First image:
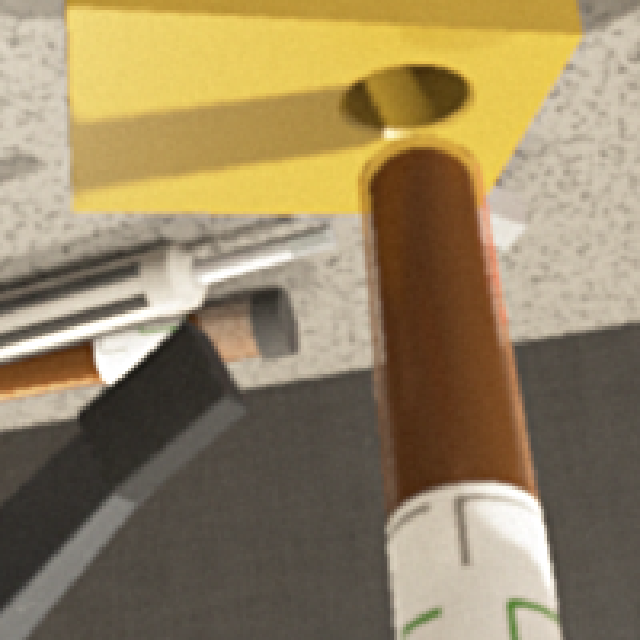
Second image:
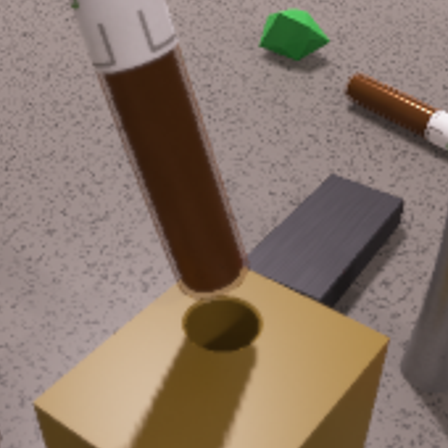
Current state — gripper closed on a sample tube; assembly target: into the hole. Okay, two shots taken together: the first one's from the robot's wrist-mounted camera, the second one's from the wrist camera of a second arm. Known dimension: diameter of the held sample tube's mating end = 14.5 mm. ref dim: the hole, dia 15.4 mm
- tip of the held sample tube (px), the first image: [419, 177]
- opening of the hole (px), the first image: [407, 102]
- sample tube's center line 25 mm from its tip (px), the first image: [441, 344]
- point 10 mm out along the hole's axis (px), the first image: [417, 176]
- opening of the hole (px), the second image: [222, 322]
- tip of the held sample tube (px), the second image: [215, 278]
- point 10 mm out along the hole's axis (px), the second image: [222, 285]
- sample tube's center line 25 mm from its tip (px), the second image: [175, 167]
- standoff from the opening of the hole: 11.1 mm
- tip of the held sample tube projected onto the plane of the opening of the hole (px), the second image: [214, 319]
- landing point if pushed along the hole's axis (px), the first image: [408, 94]

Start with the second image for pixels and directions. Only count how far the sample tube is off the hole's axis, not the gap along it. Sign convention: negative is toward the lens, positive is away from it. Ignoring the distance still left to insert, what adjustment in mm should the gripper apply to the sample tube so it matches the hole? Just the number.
-0.8

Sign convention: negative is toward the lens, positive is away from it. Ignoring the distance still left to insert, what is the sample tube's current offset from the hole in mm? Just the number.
0.8

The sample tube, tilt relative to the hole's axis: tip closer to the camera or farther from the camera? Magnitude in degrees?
5.9° closer

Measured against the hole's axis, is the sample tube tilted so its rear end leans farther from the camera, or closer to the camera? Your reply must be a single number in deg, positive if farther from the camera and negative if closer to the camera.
5.9

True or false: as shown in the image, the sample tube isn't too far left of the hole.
False
